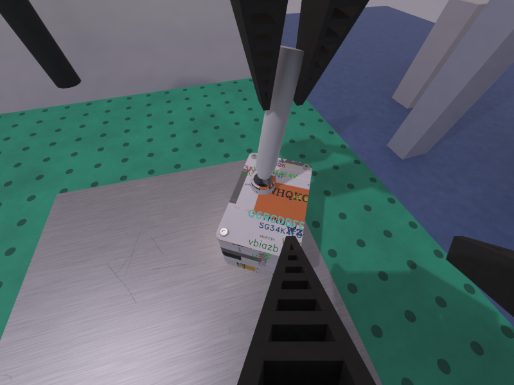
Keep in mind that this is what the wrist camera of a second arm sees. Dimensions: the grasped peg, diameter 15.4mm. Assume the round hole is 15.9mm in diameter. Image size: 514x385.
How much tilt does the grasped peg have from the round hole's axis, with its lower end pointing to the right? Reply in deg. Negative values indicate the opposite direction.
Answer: -7
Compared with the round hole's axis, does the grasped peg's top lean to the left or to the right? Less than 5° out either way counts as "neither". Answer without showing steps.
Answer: right
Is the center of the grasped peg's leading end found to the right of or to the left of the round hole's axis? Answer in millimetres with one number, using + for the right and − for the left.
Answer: -0.1
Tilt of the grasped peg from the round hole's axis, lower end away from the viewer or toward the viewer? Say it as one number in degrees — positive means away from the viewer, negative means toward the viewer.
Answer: -14
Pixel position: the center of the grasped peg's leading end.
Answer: (263, 176)
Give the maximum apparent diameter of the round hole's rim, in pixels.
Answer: 20
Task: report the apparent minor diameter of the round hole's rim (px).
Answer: 15
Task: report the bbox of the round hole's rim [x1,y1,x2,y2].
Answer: [253, 171, 273, 186]
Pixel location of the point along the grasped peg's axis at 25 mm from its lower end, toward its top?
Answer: (269, 147)
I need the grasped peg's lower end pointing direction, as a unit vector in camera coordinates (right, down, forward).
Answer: [-0.14, 0.76, 0.64]
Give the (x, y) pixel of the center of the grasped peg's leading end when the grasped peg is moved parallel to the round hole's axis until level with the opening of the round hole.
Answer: (263, 179)
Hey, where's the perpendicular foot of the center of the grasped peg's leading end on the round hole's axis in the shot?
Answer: (263, 176)
